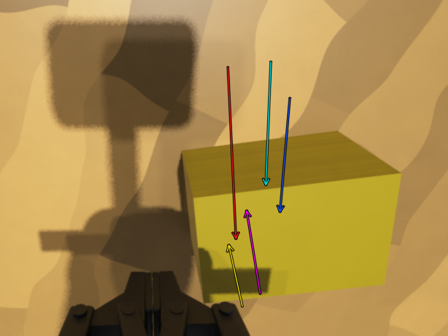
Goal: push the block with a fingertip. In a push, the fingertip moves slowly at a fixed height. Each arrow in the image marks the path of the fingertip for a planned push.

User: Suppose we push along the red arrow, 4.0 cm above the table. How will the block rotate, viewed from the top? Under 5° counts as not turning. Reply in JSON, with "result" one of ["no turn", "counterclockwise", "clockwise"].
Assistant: {"result": "counterclockwise"}
